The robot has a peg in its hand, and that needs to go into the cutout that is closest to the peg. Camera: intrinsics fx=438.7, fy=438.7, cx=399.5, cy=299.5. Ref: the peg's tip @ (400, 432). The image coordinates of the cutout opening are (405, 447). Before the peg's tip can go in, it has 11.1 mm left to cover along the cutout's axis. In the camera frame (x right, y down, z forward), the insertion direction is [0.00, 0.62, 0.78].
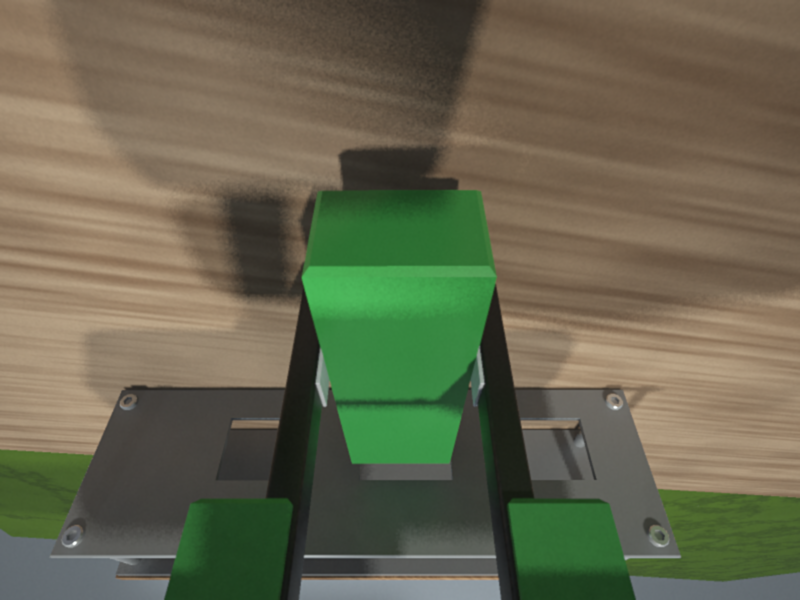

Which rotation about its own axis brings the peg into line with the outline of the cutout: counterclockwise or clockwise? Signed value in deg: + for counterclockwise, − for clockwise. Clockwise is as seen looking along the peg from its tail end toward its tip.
0.0
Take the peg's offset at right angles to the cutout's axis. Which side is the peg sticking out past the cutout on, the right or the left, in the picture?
left
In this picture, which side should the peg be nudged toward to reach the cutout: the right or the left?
It should be nudged toward the right.
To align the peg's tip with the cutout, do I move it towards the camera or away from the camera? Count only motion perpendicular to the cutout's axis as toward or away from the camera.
Towards
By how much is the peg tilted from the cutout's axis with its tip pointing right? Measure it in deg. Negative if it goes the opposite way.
0.2
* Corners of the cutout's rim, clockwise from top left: (362, 417), (448, 417), (452, 480), (359, 480)
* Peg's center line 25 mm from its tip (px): (400, 398)
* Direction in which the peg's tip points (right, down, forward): [0.00, 0.62, 0.78]
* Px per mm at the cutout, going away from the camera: 2.8
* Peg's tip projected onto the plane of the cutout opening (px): (400, 444)
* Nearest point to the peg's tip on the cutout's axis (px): (406, 435)
